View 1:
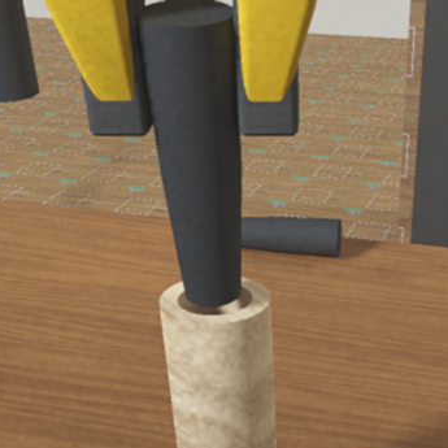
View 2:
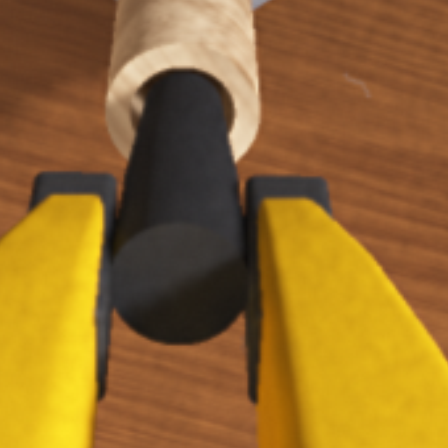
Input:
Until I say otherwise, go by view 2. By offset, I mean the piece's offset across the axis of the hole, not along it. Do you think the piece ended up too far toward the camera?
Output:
Yes
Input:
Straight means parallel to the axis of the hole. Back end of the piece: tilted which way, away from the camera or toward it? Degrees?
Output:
Toward the camera, 6.2°
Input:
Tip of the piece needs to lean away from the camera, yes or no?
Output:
No
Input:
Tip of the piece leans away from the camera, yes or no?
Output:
Yes
